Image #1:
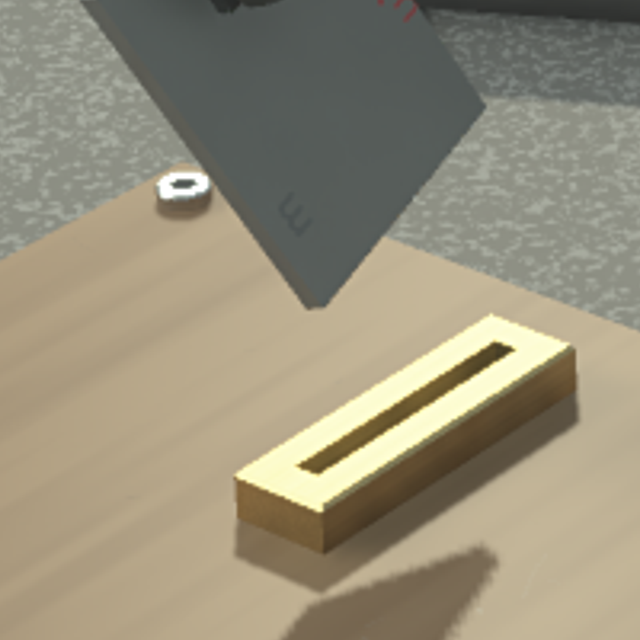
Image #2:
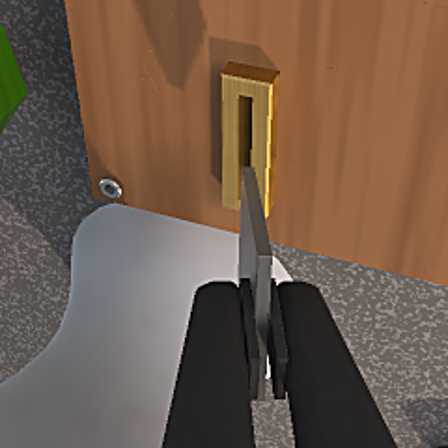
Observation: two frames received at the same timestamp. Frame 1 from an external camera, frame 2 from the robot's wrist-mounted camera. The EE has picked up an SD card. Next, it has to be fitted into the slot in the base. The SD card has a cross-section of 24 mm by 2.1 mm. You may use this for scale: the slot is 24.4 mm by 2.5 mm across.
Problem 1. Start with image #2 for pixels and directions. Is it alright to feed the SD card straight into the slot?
Not yet. Swing the SD card's rear end 14 deg to the left and 26 deg further from the camera, pivoting on its leading end. Shift the SD card 6 mm to the left and 4 mm nearer to the camera. Then guide it straight in.
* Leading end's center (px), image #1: [399, 208]
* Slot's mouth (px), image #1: [408, 406]
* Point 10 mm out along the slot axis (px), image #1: [403, 296]
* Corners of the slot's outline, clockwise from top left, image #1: [293, 466], [495, 339], [519, 348], [317, 476]
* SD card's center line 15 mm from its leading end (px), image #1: [297, 65]
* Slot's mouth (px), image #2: [244, 151]
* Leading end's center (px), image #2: [245, 231]
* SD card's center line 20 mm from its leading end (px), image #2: [254, 289]
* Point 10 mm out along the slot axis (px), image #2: [225, 187]
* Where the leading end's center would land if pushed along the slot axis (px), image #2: [270, 180]
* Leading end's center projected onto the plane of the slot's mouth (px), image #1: [407, 359]
